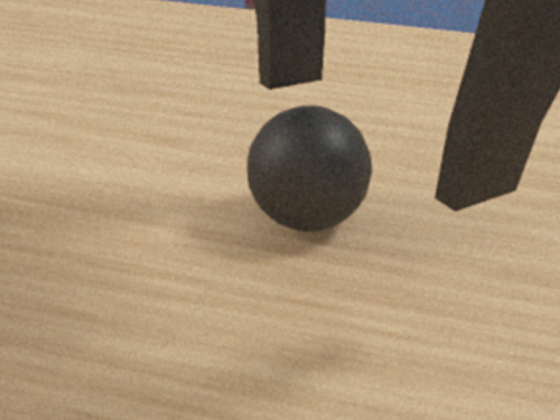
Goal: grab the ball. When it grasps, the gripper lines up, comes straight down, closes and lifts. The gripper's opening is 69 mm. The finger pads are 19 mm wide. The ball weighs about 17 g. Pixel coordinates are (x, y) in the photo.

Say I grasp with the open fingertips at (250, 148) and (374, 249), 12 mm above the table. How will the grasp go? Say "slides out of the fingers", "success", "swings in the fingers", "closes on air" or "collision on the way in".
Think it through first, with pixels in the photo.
Way in: clear.
The fingers overlap it by 26 mm from their tips.
Width at the pads: 37 mm
Once gripped, the pads press on it head-on.
Weight: about 17 g
Center of mass: (309, 168), 2 mm horizontally from the middle of where it's gripped
The pads can hold that.
Answer: success
